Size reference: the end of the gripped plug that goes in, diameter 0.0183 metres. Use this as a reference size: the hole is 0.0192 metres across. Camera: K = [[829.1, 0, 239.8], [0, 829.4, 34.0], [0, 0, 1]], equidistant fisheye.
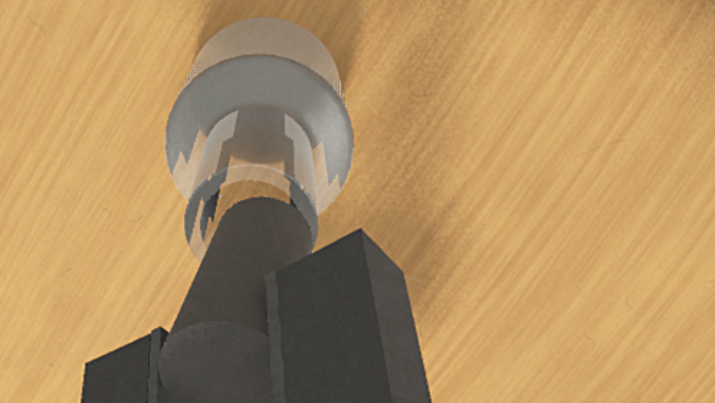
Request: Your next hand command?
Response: Tilt the gripped plug's back end 6 degrees right and 7 degrees toward the camera, pivoting on its tip. Move the gripped plug 3 mm left and 2 mm away from the camera. Then push it straight in.
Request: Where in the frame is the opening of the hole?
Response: (250, 227)
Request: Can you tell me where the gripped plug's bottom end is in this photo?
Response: (264, 239)
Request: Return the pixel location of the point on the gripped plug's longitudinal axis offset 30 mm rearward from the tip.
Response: (235, 343)
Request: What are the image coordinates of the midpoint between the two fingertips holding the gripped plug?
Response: (235, 319)
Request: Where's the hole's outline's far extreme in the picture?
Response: (247, 272)
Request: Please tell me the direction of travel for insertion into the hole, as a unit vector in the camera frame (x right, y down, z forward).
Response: [0.05, -0.19, 0.98]
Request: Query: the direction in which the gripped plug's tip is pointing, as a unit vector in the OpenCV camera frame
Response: [0.16, -0.29, 0.94]
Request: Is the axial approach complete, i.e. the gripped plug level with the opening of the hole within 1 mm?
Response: no
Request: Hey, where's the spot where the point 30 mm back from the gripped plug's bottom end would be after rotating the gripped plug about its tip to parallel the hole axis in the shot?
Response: (259, 326)
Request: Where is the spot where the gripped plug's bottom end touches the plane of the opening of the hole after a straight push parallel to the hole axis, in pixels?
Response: (266, 218)
